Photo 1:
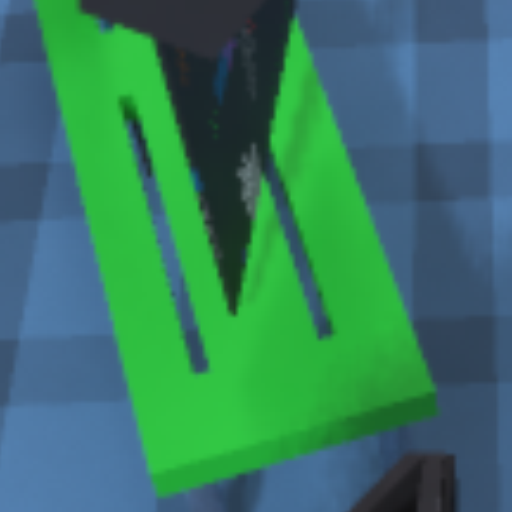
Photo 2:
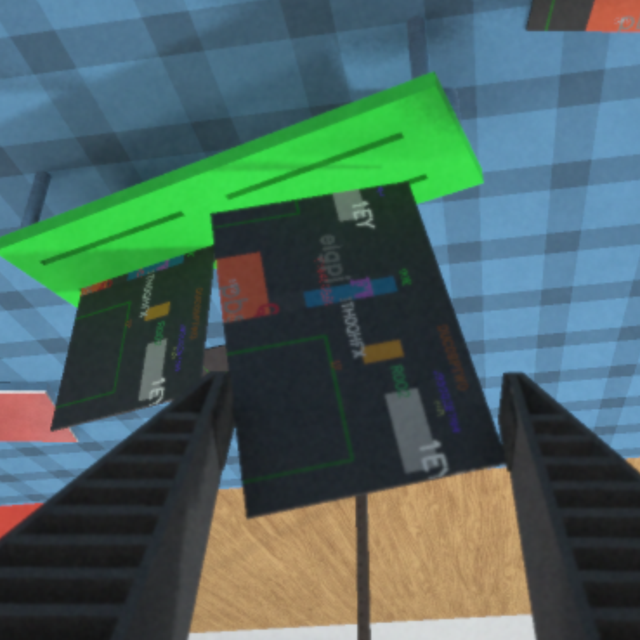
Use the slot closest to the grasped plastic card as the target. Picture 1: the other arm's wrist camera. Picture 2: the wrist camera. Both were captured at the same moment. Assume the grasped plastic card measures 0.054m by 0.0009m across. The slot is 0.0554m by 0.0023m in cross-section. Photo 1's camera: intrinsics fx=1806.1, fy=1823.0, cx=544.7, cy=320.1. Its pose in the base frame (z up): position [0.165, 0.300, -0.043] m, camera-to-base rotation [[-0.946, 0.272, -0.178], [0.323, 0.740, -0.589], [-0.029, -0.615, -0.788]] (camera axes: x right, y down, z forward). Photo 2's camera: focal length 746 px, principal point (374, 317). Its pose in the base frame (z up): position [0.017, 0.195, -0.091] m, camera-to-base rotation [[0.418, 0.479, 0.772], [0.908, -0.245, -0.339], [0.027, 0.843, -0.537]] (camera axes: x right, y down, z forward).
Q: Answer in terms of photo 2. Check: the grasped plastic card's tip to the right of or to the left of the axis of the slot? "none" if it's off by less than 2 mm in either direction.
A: none
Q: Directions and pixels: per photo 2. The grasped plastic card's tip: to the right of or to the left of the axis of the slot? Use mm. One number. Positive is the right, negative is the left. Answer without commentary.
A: 0.3
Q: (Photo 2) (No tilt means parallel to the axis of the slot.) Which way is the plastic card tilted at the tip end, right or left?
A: Left
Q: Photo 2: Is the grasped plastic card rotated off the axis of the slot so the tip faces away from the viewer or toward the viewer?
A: away
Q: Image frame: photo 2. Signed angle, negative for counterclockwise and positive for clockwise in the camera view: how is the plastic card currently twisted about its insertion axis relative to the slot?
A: 24°
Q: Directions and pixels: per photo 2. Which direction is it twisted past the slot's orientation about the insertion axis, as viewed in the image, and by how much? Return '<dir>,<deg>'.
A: clockwise,24
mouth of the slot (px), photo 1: (279, 193)
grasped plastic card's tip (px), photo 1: (266, 144)
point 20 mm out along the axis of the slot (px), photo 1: (258, 94)
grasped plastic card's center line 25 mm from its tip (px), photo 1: (244, 38)
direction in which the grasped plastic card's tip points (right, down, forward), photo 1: [-0.03, 0.45, 0.89]
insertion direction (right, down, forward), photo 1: [0.03, 0.62, 0.79]
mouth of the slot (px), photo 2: (310, 167)
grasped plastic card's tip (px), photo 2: (310, 197)
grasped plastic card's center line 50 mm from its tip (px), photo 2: (346, 347)
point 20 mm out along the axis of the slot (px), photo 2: (308, 223)
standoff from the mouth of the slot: 10.6 mm
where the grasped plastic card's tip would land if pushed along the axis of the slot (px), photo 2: (311, 168)
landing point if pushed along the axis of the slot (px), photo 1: (277, 195)
